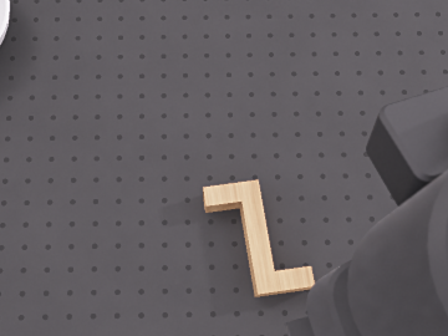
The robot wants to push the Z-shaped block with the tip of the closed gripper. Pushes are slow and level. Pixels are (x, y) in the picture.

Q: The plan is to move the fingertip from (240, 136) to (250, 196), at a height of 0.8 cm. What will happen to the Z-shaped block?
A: It slides along with almost no turn.
